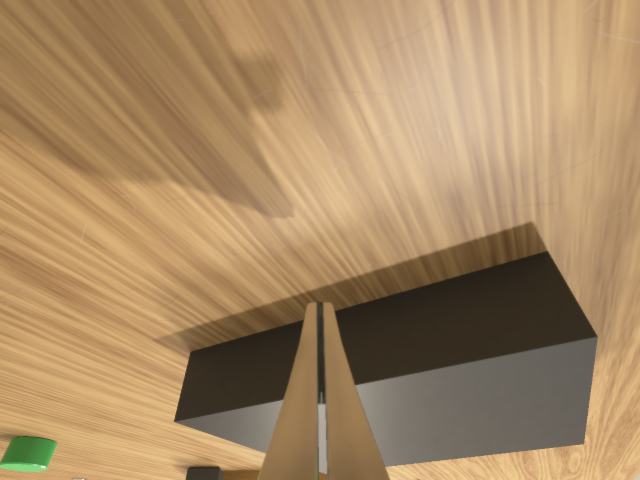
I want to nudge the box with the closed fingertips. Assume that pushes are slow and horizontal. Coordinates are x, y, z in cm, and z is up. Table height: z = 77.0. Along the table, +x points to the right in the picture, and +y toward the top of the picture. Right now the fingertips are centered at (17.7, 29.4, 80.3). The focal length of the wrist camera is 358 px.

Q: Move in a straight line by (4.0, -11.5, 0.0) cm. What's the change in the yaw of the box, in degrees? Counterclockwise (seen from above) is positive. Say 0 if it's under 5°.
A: 0

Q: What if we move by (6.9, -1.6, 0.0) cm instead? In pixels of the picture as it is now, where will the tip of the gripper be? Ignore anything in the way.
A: (491, 326)

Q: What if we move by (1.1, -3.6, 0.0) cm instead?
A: (345, 349)

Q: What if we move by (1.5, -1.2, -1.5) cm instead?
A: (354, 289)

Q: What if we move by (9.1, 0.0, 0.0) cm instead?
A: (566, 302)

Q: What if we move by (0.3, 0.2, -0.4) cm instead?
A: (328, 293)

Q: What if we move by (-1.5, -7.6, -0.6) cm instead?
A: (291, 373)
